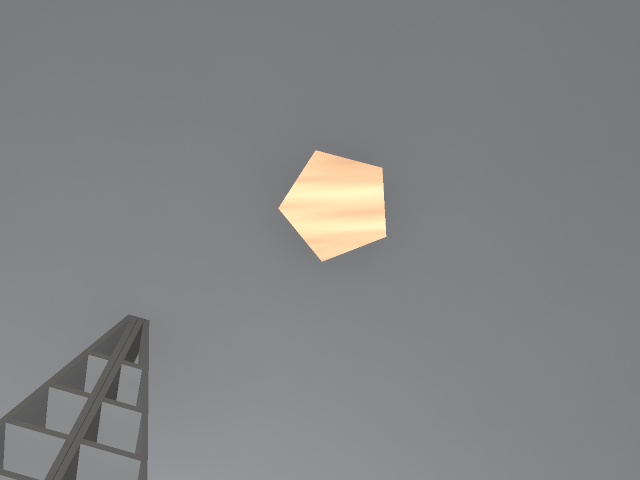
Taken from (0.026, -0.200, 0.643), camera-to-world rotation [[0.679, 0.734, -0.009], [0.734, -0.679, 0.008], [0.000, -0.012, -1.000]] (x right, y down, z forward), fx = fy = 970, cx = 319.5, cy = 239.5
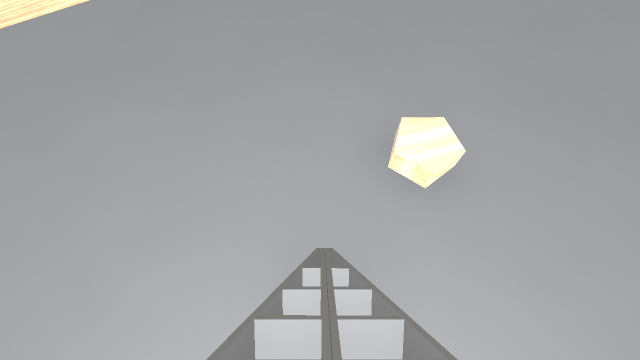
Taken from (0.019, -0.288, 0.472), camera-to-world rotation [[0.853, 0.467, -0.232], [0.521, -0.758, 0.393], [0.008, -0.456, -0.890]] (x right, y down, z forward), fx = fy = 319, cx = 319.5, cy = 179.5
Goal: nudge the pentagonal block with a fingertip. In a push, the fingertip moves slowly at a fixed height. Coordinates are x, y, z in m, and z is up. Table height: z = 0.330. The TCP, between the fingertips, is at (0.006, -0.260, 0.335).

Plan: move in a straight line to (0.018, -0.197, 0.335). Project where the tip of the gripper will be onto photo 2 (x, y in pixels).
(410, 166)

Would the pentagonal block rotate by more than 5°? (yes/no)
no

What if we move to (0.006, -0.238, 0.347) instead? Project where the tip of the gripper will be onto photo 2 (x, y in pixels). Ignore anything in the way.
(352, 210)

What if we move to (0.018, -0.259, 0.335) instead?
(351, 276)
